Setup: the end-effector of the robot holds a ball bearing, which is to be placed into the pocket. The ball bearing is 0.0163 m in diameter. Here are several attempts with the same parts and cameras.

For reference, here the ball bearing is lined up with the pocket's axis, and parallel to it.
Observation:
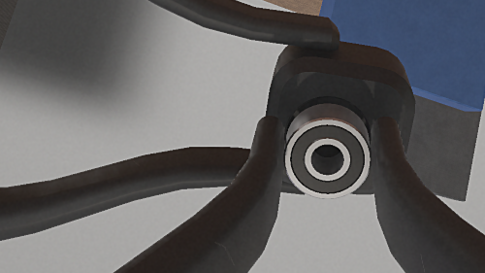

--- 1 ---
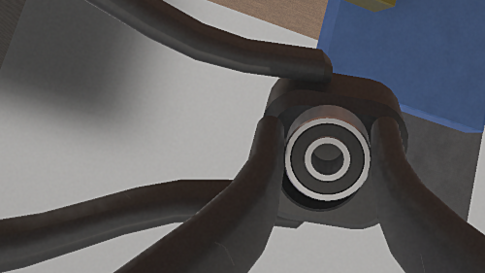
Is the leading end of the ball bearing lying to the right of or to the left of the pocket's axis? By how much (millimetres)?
1 mm right
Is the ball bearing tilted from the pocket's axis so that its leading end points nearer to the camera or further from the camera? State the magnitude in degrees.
3° further
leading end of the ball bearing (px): (327, 145)
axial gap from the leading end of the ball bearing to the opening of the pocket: 1 mm

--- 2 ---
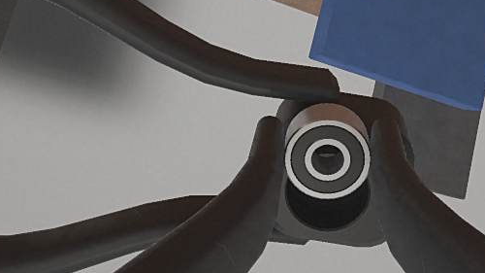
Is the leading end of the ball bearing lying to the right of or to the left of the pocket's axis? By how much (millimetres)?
0 mm
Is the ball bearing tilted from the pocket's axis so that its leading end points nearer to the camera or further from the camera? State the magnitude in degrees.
1° nearer
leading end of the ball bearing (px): (326, 142)
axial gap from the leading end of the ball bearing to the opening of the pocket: 1 mm
